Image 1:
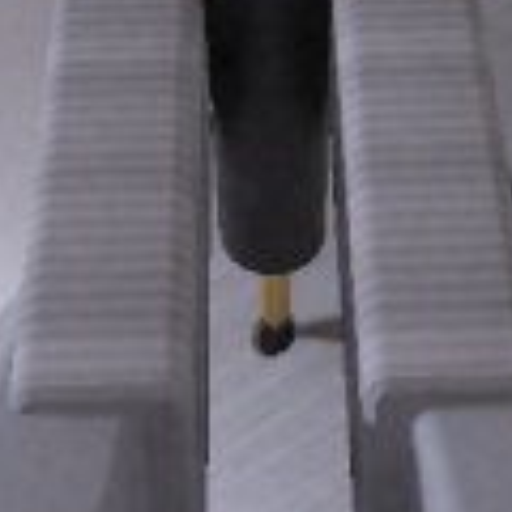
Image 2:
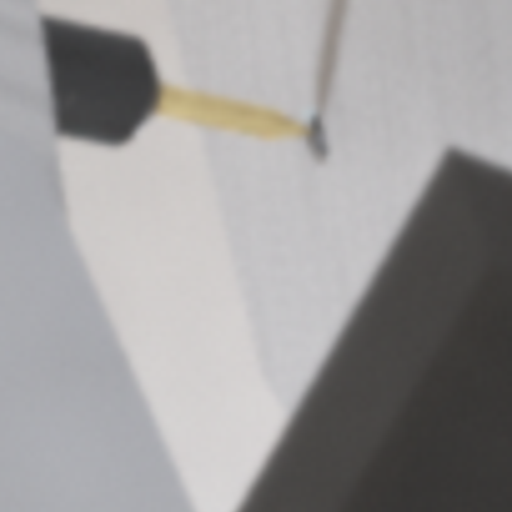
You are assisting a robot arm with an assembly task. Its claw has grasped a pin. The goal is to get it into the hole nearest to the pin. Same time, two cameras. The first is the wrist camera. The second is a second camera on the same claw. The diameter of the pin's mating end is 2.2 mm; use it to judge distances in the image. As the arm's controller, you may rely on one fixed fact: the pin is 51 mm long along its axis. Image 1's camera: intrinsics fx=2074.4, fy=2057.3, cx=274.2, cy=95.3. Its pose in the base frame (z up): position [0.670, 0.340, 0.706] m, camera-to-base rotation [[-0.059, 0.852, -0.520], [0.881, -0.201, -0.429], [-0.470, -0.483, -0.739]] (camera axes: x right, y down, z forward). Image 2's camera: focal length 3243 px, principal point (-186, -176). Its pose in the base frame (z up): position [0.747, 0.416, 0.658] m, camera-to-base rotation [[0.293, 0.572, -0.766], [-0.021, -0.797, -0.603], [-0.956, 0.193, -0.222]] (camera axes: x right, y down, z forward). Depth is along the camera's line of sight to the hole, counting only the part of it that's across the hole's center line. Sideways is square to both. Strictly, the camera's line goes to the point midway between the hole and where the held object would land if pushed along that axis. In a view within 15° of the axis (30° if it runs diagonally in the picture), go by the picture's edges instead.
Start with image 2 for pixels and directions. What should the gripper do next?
Tilt the pin's back end 21° down in the image and 18° away from the camera, pivoting on its leading end. Then push it straight in.
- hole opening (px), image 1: (273, 333)
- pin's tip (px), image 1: (275, 330)
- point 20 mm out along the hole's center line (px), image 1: (135, 217)
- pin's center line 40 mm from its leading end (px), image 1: (267, 15)
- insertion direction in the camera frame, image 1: [0.47, 0.48, 0.74]
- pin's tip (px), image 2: (311, 133)
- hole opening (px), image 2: (315, 136)
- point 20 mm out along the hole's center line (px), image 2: (31, 202)
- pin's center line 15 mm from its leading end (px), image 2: (123, 90)
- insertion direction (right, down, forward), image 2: [0.96, -0.19, 0.22]
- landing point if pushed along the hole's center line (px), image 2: (314, 132)
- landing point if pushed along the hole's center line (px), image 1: (276, 331)
